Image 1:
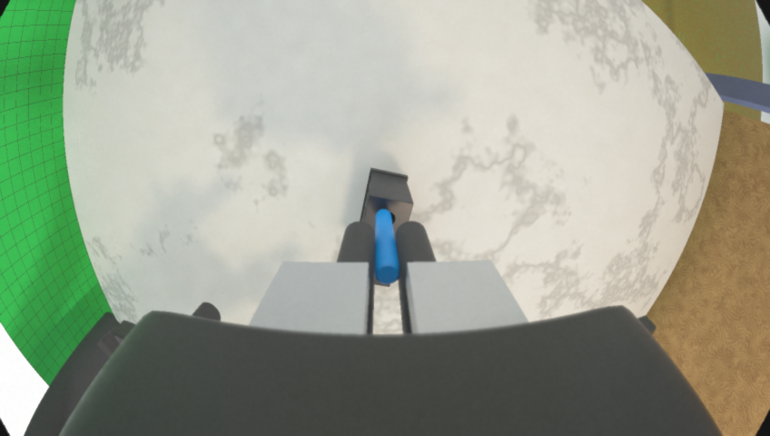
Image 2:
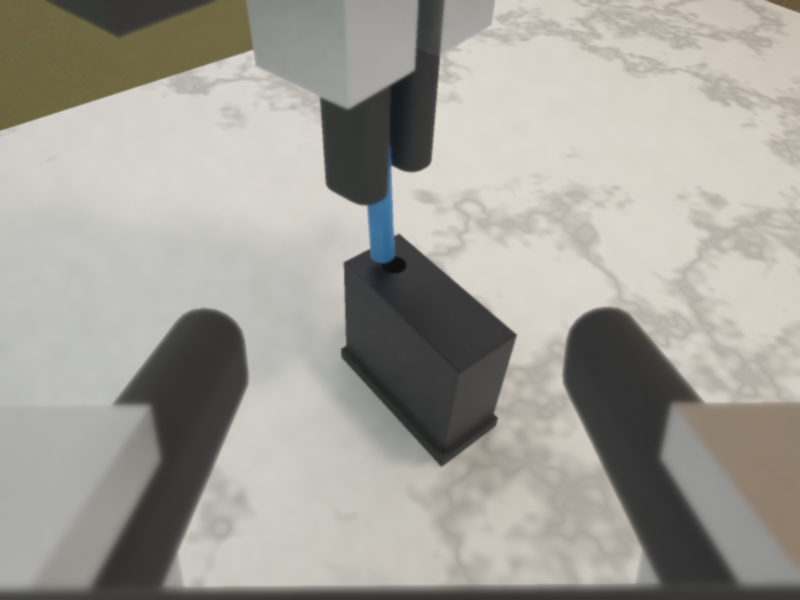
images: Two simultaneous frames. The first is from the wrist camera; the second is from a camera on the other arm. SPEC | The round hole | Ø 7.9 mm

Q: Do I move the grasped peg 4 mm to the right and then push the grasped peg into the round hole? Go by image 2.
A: No. Swing the grasped peg's back end 4 degrees to the right and 4 degrees nearer to the camera, pivoting on its tip. Then make that move, and guide it straight in.
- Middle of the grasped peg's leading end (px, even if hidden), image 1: (383, 216)
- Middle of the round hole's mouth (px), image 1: (387, 218)
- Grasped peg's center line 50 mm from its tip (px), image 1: (386, 264)
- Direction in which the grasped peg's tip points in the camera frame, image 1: [-0.02, -0.31, 0.95]
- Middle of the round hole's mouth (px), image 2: (394, 264)
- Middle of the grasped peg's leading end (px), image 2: (382, 256)
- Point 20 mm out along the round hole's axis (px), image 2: (396, 215)
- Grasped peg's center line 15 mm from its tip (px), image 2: (380, 217)
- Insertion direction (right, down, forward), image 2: [-0.05, 0.67, 0.74]
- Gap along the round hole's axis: 3 mm
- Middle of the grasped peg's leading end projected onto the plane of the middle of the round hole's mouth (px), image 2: (382, 264)
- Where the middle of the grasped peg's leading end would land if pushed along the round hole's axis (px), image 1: (383, 213)
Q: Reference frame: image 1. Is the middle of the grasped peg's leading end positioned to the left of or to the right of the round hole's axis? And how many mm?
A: Left, 2 mm
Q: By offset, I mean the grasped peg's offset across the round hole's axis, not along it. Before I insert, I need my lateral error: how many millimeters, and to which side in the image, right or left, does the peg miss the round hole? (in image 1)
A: 2 mm, left
